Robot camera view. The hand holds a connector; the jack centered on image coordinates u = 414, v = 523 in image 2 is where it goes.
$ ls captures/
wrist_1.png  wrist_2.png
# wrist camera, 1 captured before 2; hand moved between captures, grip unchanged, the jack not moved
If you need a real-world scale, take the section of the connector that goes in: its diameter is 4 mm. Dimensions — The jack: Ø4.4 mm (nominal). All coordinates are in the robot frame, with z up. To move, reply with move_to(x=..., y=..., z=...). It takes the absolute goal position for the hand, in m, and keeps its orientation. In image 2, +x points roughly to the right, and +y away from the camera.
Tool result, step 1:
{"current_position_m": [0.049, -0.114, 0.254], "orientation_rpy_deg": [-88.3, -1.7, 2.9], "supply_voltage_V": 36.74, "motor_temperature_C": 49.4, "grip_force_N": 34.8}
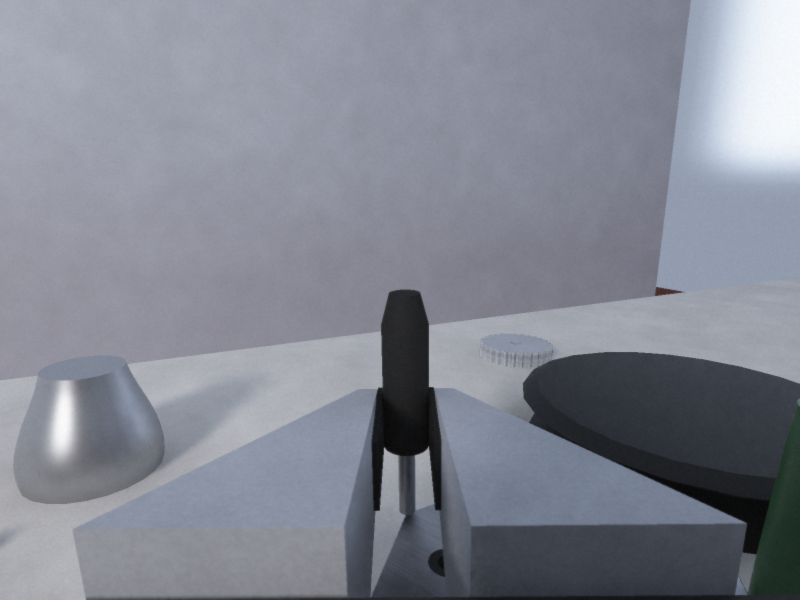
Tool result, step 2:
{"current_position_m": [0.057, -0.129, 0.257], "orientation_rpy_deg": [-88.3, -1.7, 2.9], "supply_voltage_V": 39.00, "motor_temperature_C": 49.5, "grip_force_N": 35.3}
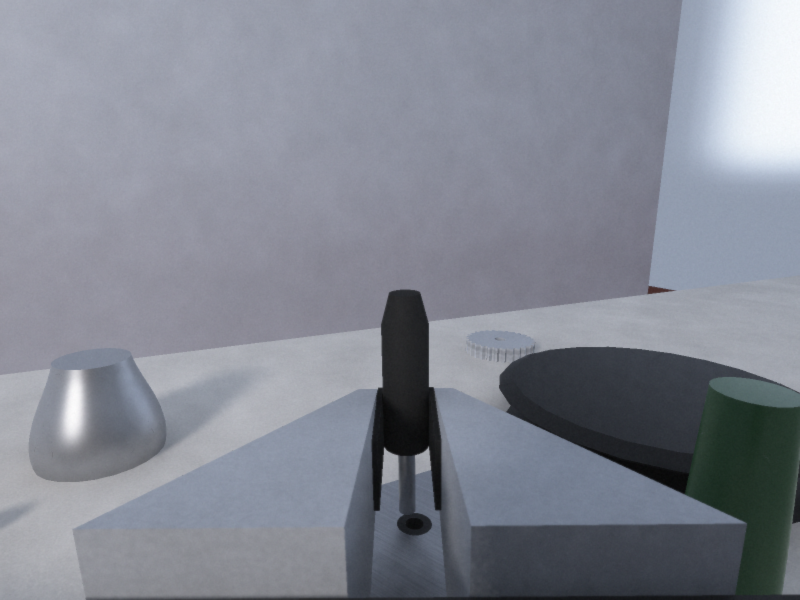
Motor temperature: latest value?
49.5 C
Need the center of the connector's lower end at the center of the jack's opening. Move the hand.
move_to(x=0.059, y=-0.130, z=0.255)
